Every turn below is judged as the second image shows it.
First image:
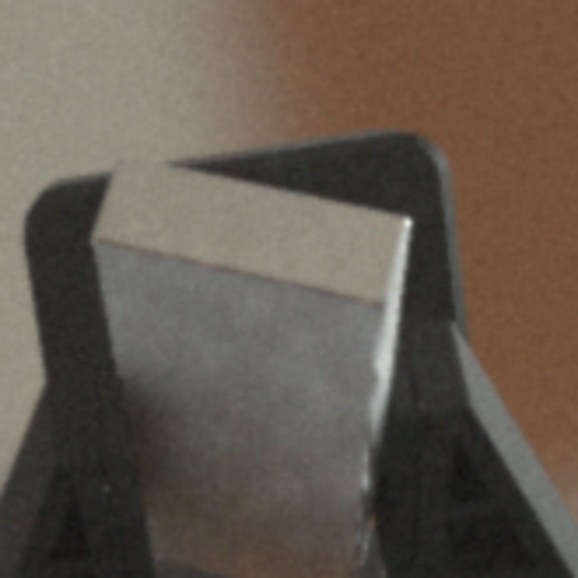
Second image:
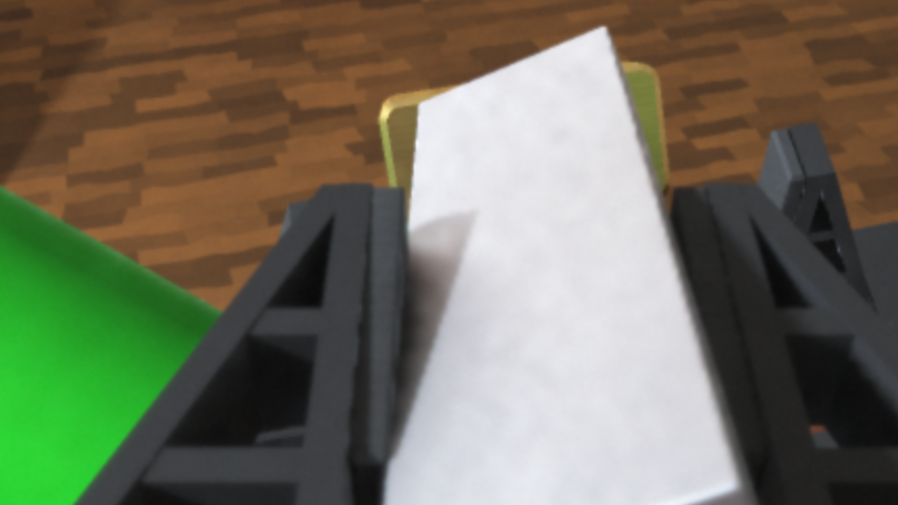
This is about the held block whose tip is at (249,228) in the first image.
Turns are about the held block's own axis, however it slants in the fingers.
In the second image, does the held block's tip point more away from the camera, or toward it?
Away
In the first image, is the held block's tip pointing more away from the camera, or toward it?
Toward
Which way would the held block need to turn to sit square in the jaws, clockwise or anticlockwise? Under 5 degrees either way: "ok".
Clockwise
